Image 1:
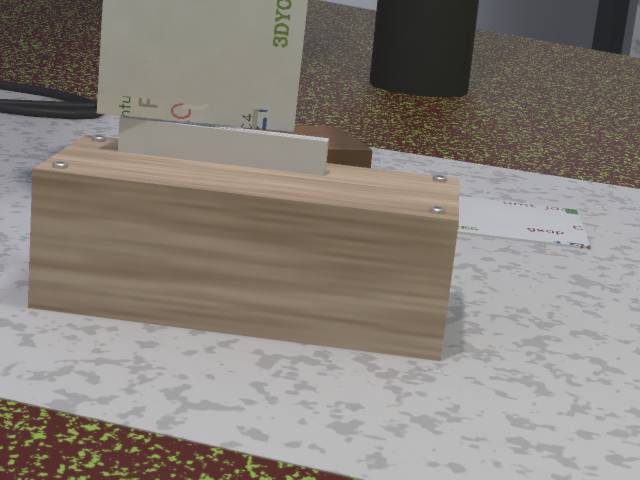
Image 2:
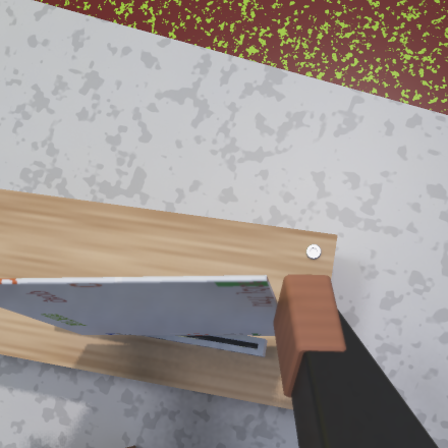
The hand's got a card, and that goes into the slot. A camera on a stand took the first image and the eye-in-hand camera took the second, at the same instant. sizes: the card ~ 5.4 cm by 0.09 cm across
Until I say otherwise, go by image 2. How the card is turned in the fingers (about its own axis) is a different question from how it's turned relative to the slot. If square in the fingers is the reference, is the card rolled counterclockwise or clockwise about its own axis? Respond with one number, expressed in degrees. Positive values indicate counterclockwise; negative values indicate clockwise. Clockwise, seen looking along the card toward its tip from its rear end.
0
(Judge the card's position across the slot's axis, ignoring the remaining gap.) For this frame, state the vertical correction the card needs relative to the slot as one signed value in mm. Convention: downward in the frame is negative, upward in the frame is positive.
+1 mm
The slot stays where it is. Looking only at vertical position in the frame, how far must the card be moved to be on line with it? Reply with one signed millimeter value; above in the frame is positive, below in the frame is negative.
+1 mm
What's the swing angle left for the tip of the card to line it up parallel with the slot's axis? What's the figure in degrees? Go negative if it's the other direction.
+1
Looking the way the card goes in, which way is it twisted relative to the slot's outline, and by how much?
Counterclockwise, 9°
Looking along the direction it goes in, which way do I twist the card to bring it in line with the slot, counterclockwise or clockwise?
Twist it 9° clockwise.
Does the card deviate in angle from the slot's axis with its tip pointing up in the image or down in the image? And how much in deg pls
3 degrees down
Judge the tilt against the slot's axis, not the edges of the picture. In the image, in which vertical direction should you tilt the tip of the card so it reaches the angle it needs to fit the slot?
Up
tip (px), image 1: (195, 122)
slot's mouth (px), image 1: (224, 127)
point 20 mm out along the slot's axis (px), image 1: (229, 55)
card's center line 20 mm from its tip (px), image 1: (201, 50)
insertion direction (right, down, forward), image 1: [-0.10, 0.96, 0.28]
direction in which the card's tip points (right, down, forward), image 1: [-0.11, 0.94, 0.32]
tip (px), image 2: (182, 333)
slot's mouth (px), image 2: (153, 328)
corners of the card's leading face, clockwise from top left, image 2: (87, 331), (283, 332), (283, 335), (87, 335)
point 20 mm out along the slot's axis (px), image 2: (137, 323)
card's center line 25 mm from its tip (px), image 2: (164, 323)
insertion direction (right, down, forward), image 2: [0.22, 0.16, 0.96]
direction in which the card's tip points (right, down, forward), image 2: [0.23, 0.20, 0.95]
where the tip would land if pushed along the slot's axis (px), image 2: (183, 333)
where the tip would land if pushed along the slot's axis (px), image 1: (195, 124)
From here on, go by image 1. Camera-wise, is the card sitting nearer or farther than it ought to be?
farther
